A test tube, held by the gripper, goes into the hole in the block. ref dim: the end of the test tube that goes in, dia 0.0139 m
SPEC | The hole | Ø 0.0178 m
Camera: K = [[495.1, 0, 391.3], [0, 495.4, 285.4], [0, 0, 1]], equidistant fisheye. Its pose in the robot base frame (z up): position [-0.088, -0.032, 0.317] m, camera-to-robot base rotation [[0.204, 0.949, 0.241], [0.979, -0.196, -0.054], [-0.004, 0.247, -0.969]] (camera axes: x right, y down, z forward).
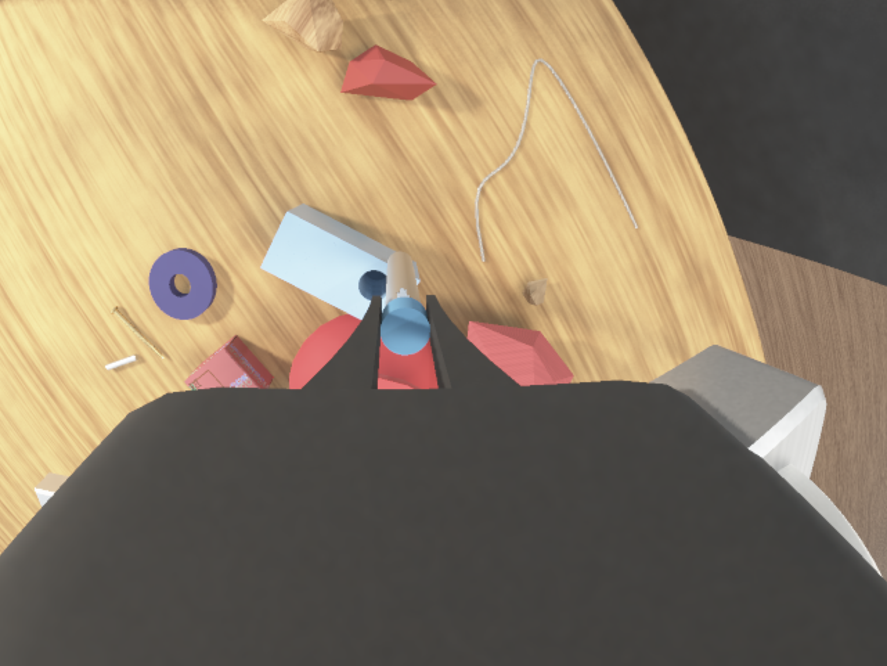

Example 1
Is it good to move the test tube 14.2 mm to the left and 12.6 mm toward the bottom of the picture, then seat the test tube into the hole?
Yes. It's already straight, so go ahead.
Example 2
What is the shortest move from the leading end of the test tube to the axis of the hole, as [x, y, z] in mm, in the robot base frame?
[9.4, -16.5, 0.0]
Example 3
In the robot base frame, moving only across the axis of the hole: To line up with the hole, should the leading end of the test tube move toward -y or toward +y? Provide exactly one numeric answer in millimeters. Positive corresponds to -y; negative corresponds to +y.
16.5
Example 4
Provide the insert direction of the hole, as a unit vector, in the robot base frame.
[0.00, 0.00, -1.00]
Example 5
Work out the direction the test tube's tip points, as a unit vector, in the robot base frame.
[0.00, 0.00, -1.00]
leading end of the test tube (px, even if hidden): (399, 263)
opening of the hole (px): (374, 285)
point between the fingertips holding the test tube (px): (403, 306)
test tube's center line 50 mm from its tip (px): (401, 286)
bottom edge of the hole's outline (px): (374, 301)
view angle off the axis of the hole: 14°
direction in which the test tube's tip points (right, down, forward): [0.00, -0.25, 0.97]
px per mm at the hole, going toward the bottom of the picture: 1.7
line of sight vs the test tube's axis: 12°
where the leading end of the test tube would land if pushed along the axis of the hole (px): (399, 263)
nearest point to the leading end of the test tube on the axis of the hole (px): (374, 285)
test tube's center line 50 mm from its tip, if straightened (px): (401, 286)
